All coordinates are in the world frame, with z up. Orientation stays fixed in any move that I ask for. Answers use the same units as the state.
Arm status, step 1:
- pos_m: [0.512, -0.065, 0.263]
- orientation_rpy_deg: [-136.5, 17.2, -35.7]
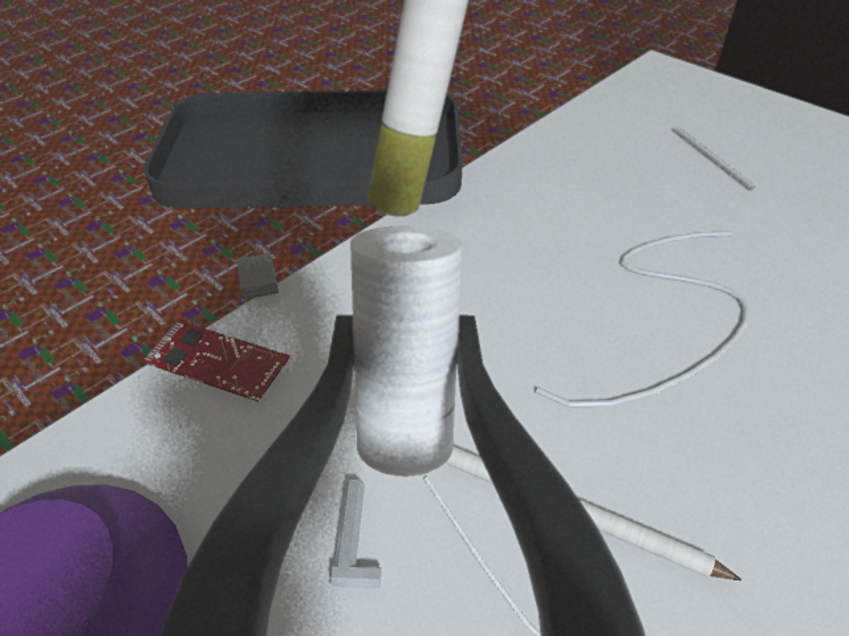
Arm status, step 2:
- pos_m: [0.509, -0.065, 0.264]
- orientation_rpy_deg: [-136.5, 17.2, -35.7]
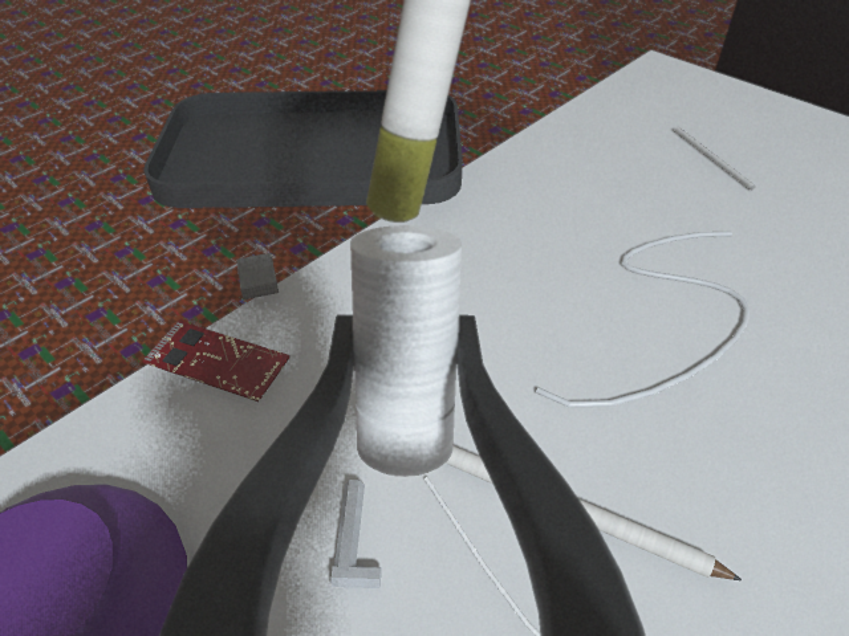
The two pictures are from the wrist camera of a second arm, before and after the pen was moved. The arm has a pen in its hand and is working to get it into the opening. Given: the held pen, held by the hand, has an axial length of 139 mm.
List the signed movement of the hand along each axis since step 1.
[-0.003, 0.000, 0.001]
